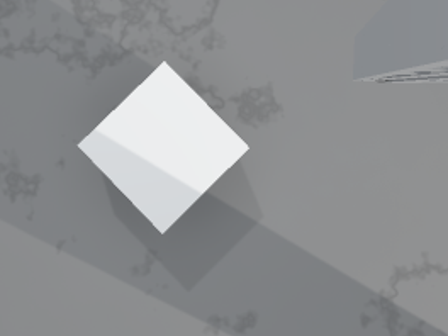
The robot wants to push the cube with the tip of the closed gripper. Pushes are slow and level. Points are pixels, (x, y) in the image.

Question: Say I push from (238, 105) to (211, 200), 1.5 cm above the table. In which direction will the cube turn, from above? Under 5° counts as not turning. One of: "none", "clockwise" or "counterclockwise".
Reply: clockwise
